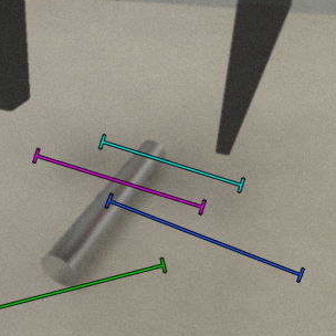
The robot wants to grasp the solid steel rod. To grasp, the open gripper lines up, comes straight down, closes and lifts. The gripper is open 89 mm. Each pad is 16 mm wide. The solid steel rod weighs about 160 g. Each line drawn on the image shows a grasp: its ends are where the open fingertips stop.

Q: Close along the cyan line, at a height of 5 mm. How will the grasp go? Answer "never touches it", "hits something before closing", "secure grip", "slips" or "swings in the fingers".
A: secure grip
